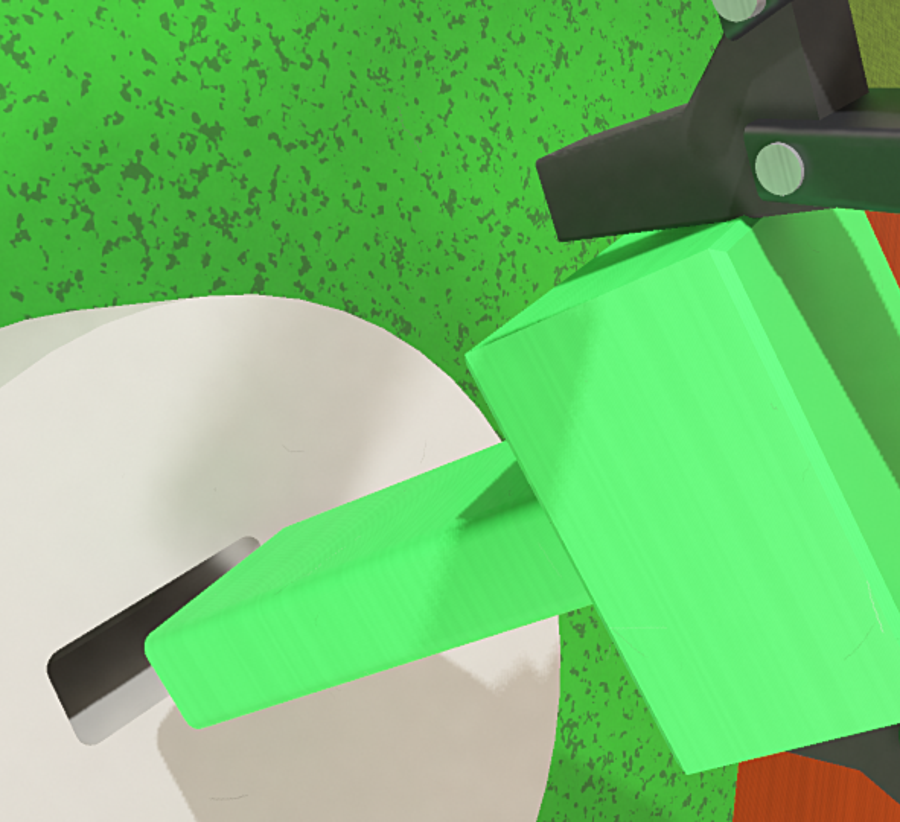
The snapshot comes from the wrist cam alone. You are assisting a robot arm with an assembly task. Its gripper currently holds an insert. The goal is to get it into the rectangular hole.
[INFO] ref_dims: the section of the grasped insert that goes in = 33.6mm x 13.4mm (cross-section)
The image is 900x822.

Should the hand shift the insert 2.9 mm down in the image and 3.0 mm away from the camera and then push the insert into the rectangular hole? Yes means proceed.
No. That move goes the wrong way. Swing the insert's tail end 21° down in the image and 7° towards the camera, pivoting on its leading end. Move the insert 2.9 mm down in the image and 3.0 mm towards the camera. Then slide it straight in.
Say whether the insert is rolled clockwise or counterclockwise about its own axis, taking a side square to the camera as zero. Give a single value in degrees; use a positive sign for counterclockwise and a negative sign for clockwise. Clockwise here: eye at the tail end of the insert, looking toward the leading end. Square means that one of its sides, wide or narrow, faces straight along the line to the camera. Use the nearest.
16
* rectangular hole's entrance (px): (173, 635)
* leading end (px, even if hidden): (241, 623)
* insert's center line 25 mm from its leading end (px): (386, 570)
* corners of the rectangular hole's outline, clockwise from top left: (40, 660), (254, 529), (288, 614), (84, 753)
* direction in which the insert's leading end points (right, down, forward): [-0.84, 0.32, 0.44]
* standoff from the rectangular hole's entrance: 10.0 mm
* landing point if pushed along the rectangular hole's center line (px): (197, 616)
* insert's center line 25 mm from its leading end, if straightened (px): (363, 641)
